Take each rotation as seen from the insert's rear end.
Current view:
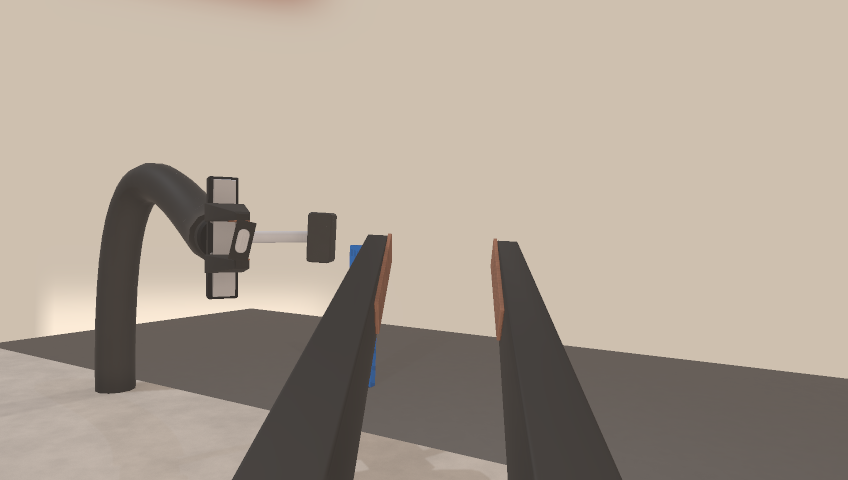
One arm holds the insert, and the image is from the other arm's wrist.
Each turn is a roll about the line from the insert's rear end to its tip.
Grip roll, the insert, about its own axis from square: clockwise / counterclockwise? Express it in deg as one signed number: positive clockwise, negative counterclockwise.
-12
